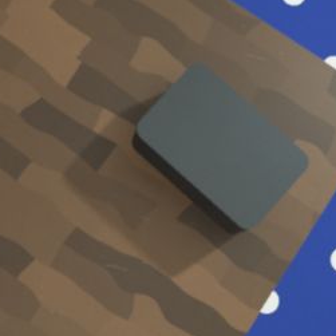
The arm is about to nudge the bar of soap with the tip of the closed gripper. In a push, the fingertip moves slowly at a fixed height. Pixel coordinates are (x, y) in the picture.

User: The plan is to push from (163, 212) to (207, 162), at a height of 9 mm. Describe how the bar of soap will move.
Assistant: It slides along with almost no turn.
